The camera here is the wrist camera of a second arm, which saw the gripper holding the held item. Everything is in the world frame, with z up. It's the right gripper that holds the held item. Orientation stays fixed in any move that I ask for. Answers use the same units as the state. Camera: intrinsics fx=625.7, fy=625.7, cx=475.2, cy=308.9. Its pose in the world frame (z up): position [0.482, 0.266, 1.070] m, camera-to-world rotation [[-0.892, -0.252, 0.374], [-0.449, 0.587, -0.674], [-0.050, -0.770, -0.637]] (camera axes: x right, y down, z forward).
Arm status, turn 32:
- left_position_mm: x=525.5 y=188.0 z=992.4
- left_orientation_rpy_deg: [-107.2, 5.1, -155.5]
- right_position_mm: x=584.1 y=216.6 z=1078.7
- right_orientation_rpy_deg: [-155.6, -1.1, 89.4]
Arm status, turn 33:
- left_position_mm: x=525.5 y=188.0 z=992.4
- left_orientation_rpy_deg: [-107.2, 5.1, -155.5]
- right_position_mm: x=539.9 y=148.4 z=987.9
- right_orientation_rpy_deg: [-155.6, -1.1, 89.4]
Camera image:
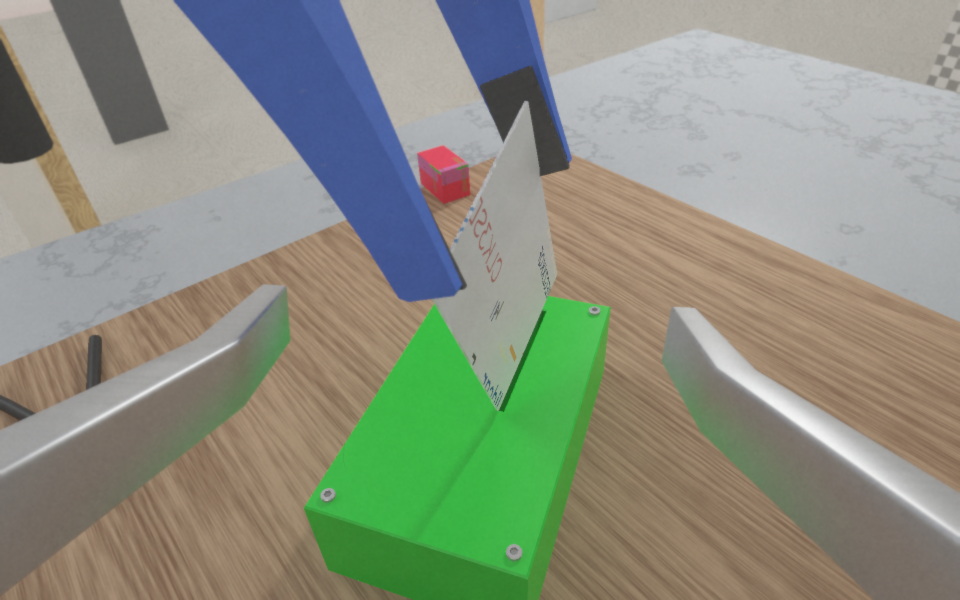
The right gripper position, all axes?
x=539.9 y=148.4 z=987.9

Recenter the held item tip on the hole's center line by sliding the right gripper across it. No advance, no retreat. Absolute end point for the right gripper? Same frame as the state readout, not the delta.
x=543.6 y=143.0 z=987.9

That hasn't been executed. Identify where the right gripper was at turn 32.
x=584.1 y=216.6 z=1078.7
